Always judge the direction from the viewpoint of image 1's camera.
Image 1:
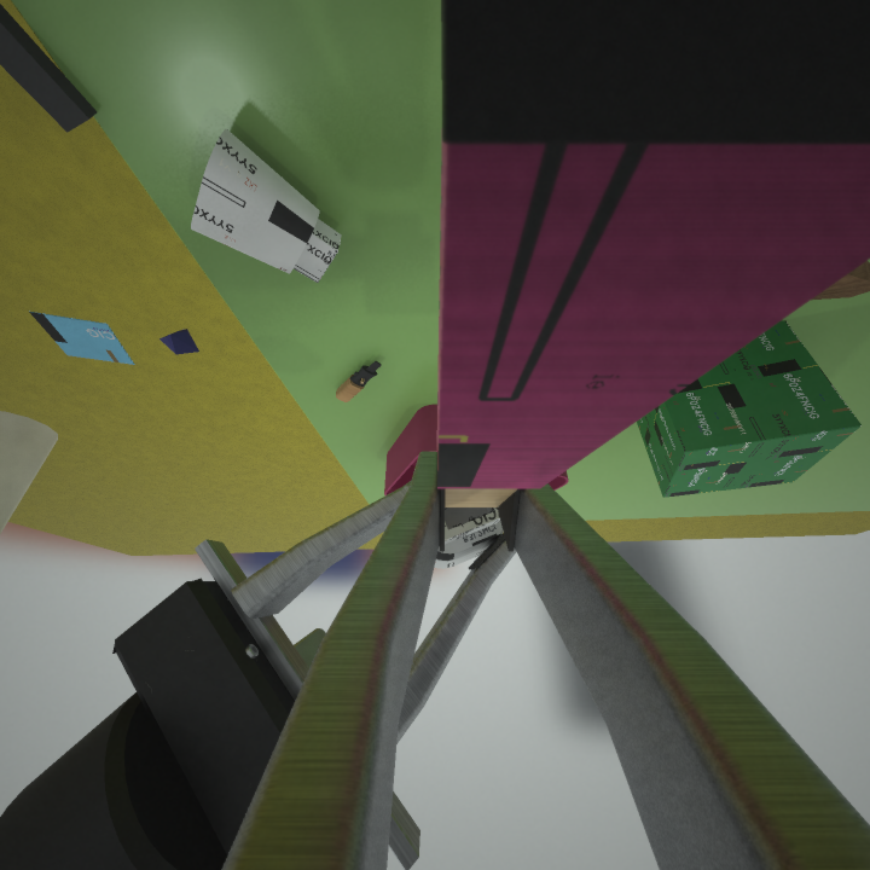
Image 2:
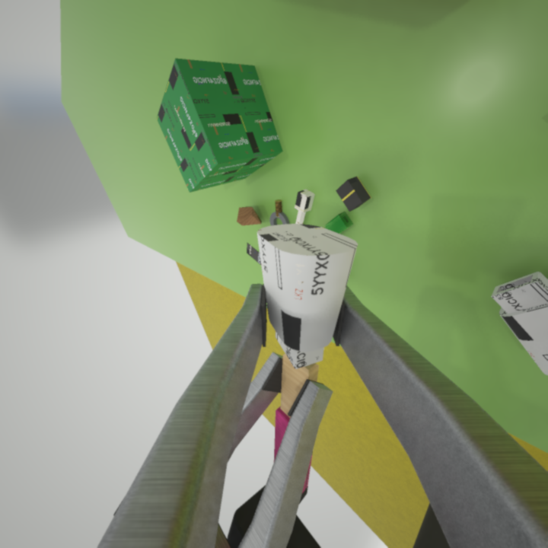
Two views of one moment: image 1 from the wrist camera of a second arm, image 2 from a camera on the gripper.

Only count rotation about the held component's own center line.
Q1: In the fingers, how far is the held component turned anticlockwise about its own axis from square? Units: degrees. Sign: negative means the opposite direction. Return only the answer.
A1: -22
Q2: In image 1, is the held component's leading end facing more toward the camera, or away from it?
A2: Toward
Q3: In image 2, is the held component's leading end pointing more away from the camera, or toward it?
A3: Away
